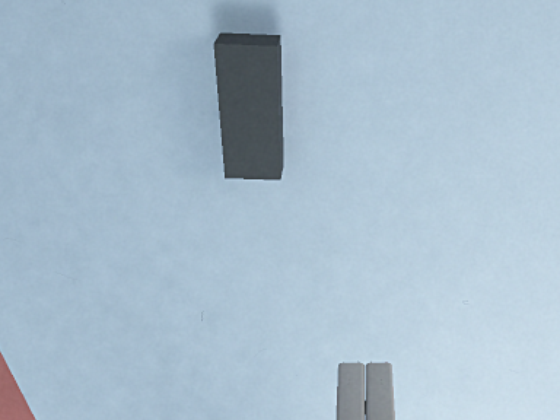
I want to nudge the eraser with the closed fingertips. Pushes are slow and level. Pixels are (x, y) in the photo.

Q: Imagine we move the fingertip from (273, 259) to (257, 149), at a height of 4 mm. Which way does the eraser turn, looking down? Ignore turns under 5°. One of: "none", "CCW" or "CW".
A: none

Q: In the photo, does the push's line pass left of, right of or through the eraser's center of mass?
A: Through it

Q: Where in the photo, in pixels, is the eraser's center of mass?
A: (251, 109)
